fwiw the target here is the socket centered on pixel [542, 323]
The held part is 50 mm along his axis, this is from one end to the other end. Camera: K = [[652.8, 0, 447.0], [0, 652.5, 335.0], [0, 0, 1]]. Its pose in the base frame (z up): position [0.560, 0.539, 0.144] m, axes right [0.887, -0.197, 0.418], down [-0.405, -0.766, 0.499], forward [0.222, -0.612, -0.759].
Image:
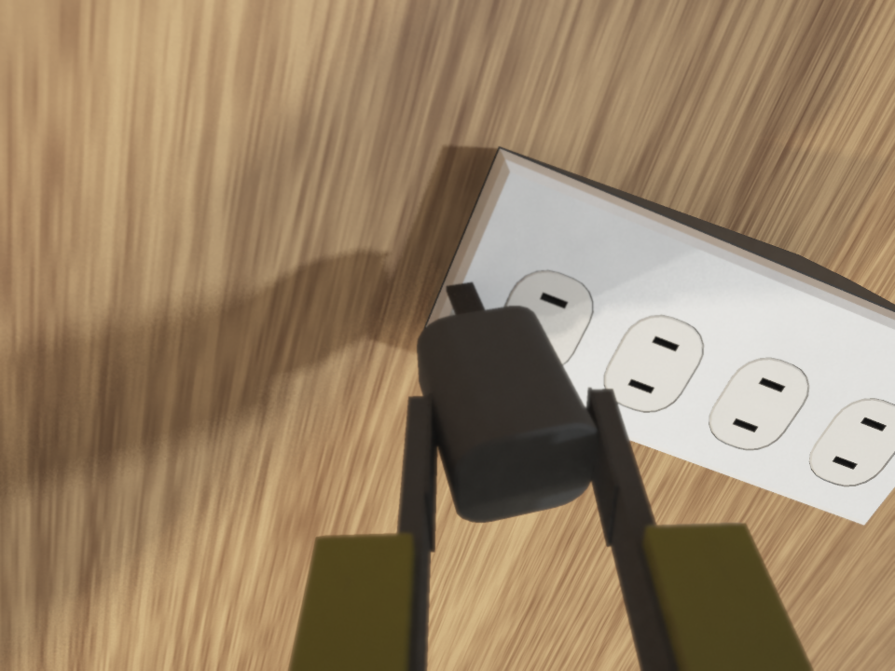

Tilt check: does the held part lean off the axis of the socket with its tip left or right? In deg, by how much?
Left, 10°
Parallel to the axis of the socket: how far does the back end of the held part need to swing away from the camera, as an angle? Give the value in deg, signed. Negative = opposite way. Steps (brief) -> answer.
If it were straight, the held part would be seen about 20° from end-on
It's seen about 41° from end-on
Its back end leans 41 - 20 = 21° away from the camera, so its tip points toward the camera
So: -21
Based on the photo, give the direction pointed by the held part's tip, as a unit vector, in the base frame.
[0.22, 0.09, -0.97]
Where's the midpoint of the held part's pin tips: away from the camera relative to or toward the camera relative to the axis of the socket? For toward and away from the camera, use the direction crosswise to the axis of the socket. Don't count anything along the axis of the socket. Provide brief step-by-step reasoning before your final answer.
Tip at (459,306), socket at (542,323)
Gap along the axis ≈ 4.1 mm
Pushed straight in, it lands at (459,301)
Its miss has a component of 36.3 px toward the camera
Scale that way ≈ 3.84 px/mm
Offset = 36.3 / 3.84 = 9.5 mm
So: Toward
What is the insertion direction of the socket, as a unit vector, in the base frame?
[0.37, -0.28, -0.89]
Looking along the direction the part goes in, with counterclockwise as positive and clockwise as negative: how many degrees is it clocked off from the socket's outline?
25°
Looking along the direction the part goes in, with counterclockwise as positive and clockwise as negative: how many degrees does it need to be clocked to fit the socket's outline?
-25°
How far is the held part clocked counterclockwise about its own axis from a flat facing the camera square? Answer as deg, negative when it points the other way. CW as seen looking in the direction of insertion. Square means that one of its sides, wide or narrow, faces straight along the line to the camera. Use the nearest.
-17
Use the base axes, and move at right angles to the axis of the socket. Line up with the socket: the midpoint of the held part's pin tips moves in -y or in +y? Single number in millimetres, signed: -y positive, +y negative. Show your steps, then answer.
Move right ≈ 19.1 mm, along [0.92, -0.01, 0.39]
Move away from the camera ≈ 9.5 mm, along [-0.12, -0.96, 0.25]
y: 19.1 × -0.01 + 9.5 × -0.96 = -9.3 mm
So: 9.3
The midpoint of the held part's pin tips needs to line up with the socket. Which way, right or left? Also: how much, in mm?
Right, 19.1 mm
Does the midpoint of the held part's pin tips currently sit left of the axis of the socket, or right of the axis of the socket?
Left
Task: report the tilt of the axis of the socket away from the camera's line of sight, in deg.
23°
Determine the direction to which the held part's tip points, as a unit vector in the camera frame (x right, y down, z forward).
[-0.23, -0.64, 0.73]
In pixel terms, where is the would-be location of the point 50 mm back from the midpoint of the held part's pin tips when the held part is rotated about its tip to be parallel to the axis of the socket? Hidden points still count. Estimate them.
(459,410)
